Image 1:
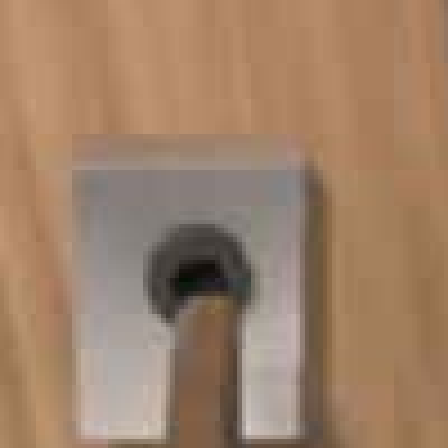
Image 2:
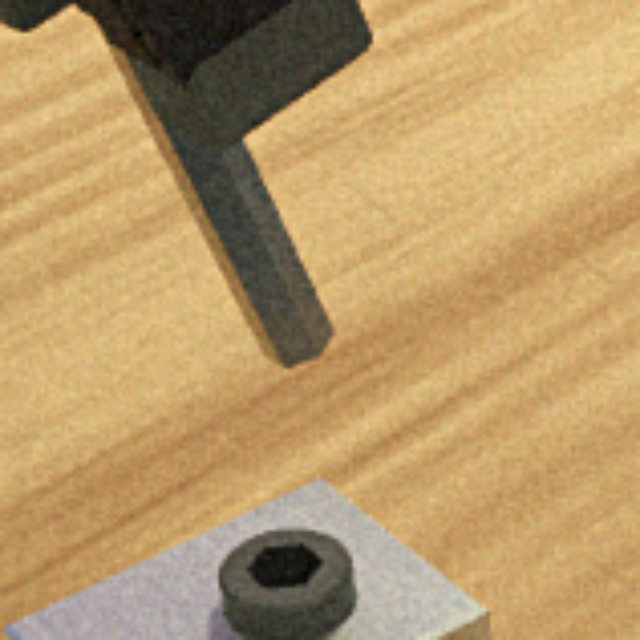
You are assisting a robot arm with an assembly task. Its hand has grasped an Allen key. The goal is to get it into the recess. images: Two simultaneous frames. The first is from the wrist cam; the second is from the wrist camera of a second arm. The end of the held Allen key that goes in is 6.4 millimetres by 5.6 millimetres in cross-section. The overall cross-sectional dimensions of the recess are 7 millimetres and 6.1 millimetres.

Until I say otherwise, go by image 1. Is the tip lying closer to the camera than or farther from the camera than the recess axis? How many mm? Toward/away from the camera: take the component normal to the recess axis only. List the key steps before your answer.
Image 1: tip at [208, 318], recess at [199, 285]
Image 2: tip at [301, 347], recess at [284, 566]
Let g be the gap along the axis, d the offset away from image 1's camera, and s the offset to the right in image 1
s ≈ 0.6 mm
In image 1 it looks 3.1 mm out along the axis: 0.35 g + 0.94 d - 0.01 s = 3.1
In image 2 it looks 18.0 mm out along the axis: 0.79 g - 0.32 d - 0.52 s = 18.0
Solving: g = 21.3 mm, d = -4.6 mm
=> 4.6 mm closer
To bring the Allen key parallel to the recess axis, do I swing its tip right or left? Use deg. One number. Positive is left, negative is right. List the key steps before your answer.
Tip at [208, 318]
10 mm back along its center line: [204, 387]
If it were straight, that would be at [212, 361]
The difference has a component of 9.7 px left
At about 11.49 px/mm, that's 9.7 / 11.49 = 0.8 mm
Its rear end leans asin(0.8 / 10) = 5° that way, so its tip points right
=> 5
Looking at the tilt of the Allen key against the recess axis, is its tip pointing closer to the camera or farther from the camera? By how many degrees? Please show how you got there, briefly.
Tip at [208, 318]
10 mm back along its center line: [204, 387]
If it were straight, that would be at [212, 361]
The difference has a component of 26.4 px farther from the camera
At about 10.65 px/mm, that's 26.4 / 10.65 = 2.5 mm
Its rear end leans asin(2.5 / 10) = 14° that way, so its tip points closer to the camera
=> 14° closer
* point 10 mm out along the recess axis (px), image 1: [202, 319]
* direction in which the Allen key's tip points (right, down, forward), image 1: [0.03, -0.47, 0.88]
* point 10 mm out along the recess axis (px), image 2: [270, 475]
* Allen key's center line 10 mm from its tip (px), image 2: [256, 255]
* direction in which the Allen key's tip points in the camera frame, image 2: [0.26, 0.67, 0.69]
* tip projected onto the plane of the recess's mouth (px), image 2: [329, 546]
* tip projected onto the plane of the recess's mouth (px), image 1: [201, 246]
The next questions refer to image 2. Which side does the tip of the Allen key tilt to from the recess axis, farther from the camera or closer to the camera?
farther
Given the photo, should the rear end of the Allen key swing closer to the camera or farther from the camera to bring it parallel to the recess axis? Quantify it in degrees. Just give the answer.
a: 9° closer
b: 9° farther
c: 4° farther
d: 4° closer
c
